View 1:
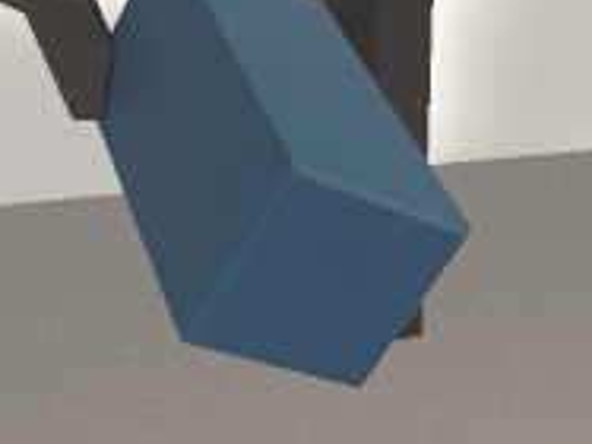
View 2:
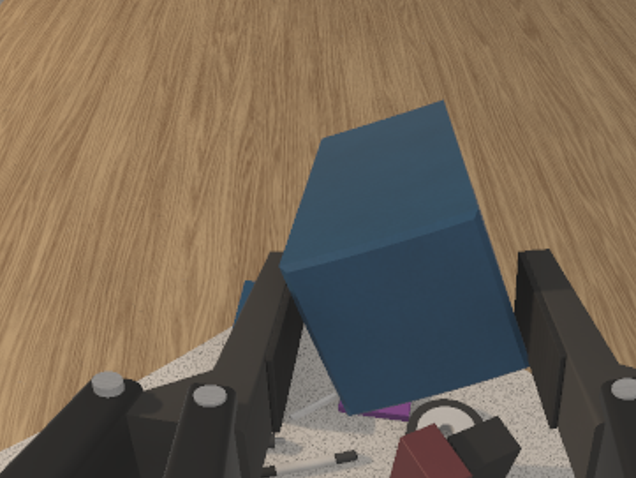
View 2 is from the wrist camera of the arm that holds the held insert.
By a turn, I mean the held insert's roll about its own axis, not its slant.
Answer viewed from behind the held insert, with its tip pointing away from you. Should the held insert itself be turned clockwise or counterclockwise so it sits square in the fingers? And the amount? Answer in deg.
clockwise, 18°

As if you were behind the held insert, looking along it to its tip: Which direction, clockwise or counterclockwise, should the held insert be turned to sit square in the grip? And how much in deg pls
clockwise, 18°

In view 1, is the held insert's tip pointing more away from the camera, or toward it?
toward

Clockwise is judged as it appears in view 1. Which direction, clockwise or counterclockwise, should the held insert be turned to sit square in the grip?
counterclockwise
